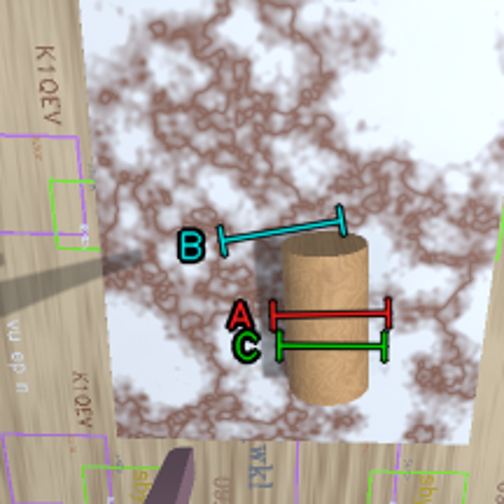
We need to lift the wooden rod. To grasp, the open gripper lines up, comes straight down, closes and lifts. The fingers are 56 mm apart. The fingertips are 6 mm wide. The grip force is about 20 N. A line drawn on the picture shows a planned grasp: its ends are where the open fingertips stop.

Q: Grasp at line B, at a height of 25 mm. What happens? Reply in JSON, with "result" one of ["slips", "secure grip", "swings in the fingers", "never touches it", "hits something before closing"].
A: {"result": "never touches it"}
